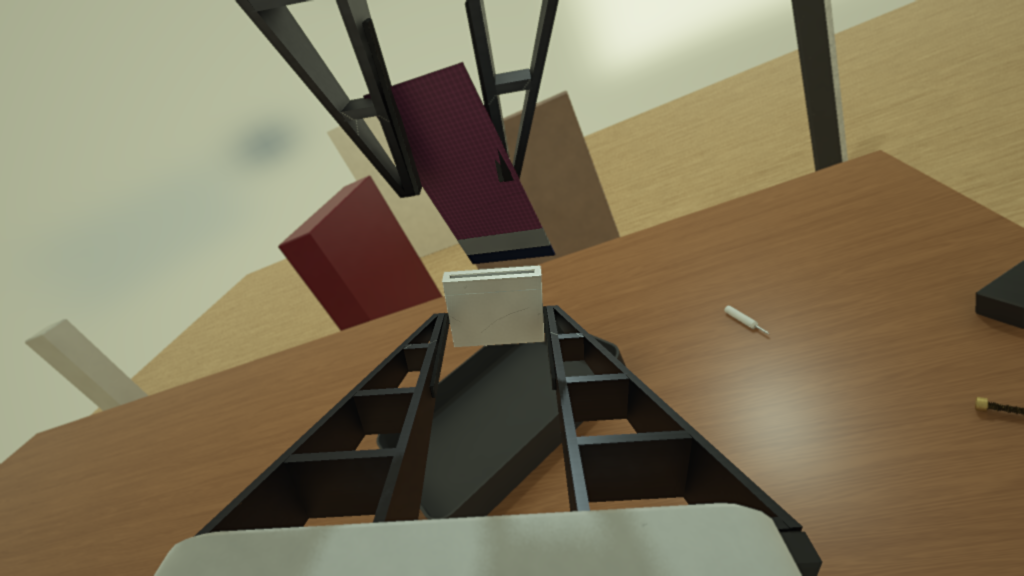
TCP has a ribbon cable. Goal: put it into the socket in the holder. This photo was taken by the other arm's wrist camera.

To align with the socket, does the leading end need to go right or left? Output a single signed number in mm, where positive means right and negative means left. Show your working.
Leading end at (512, 259), socket at (491, 273)
Gap along the axis ≈ 13.7 mm
Pushed straight in, it lands at (515, 299)
Its miss has a component of 21.3 px right
Scale that way ≈ 3.21 px/mm
Offset = 21.3 / 3.21 = 6.6 mm
Final answer: -6.6
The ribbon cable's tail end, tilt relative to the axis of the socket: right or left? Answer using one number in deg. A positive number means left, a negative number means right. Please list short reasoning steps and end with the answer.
Leading end at (512, 259)
50 mm back along its center line: (421, 100)
If it were straight, that would be at (495, 68)
The difference has a component of 76.0 px left
At about 4.54 px/mm, that's 76.0 / 4.54 = 16.7 mm
Its tail end leans asin(16.7 / 50) = 20° that way, so its leading end points right
Final answer: 20
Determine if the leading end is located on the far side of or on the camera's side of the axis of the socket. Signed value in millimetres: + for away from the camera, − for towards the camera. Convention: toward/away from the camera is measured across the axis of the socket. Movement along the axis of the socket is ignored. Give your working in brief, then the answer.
Leading end at (512, 259), socket at (491, 273)
Gap along the axis ≈ 13.7 mm
Pushed straight in, it lands at (515, 299)
Its miss has a component of 27.6 px towards the camera
Scale that way ≈ 1.75 px/mm
Offset = 27.6 / 1.75 = 15.8 mm
Final answer: -15.8
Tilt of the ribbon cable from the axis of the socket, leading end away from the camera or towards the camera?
away
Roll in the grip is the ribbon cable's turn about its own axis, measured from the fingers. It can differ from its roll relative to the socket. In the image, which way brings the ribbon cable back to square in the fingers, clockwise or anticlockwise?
anticlockwise
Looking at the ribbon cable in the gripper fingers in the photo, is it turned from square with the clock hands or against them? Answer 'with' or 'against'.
with
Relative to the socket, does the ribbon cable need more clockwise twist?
No.
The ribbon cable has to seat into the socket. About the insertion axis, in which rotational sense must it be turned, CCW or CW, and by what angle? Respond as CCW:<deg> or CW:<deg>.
CCW:19
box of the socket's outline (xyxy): [449, 269, 534, 278]
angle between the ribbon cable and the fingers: 16°
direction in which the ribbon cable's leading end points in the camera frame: [0.39, 0.65, 0.65]
